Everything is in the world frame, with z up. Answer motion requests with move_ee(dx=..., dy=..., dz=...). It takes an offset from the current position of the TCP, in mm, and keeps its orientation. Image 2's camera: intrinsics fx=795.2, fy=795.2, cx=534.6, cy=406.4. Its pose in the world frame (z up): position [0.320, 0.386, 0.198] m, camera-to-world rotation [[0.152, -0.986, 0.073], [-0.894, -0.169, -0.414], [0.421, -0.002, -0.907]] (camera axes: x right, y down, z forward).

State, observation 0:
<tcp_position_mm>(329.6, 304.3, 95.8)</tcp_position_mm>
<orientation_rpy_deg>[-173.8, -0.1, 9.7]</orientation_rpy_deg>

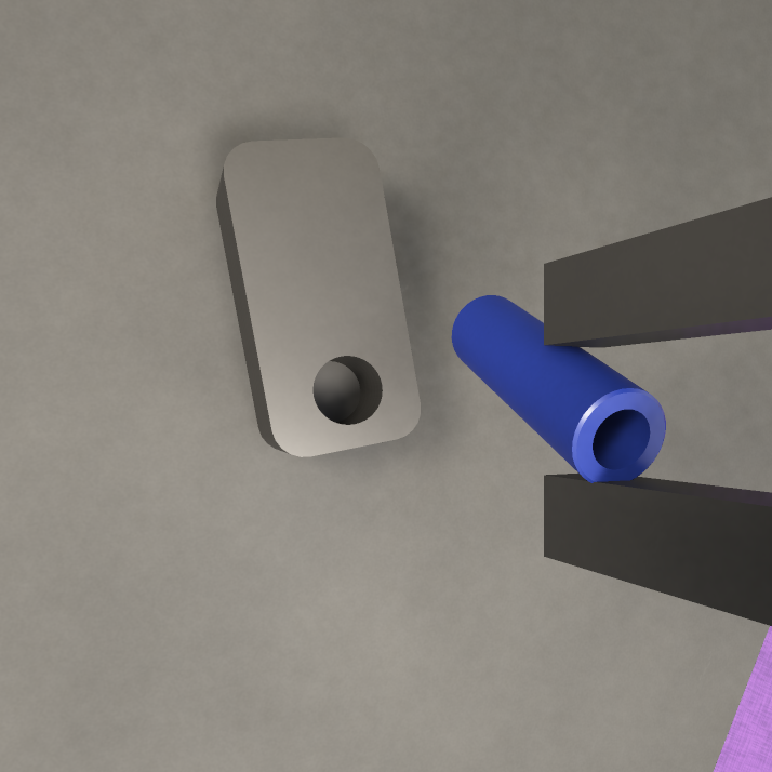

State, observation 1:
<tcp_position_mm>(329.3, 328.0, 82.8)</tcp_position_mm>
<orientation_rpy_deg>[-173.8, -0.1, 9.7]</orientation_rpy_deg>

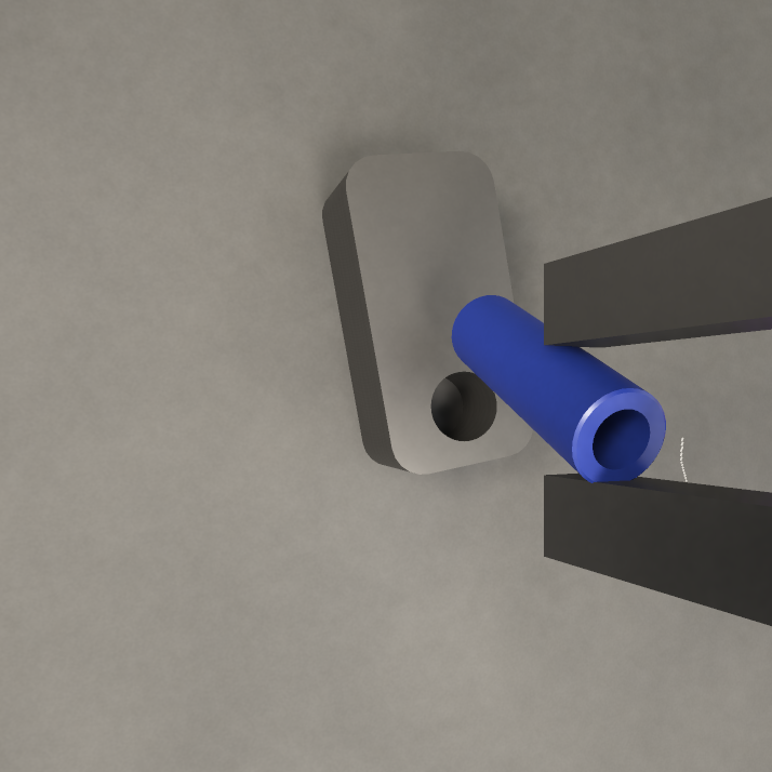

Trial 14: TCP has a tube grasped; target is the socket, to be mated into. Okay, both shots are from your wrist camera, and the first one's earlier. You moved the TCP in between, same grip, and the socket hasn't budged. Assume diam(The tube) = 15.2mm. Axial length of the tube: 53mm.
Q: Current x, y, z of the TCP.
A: (329.3, 328.0, 82.8)

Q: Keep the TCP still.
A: move_ee(dx=0.0, dy=0.0, dz=0.0)

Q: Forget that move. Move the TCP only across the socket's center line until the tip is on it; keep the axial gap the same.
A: move_ee(dx=-13.6, dy=-6.0, dz=0.0)
